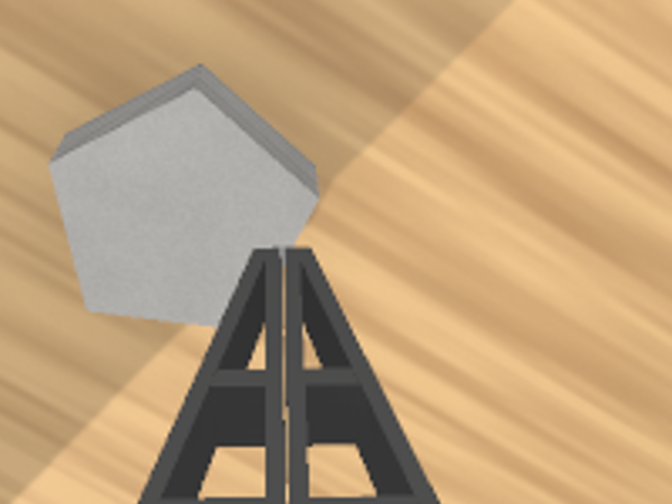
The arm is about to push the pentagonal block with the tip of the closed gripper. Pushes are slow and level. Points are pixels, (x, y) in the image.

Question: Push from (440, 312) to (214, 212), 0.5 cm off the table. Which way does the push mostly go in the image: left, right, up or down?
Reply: left

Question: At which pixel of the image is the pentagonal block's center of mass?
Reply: (183, 203)

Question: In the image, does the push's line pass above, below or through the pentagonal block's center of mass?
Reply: Through it

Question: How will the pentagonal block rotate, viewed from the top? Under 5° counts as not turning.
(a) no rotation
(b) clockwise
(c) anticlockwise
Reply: a
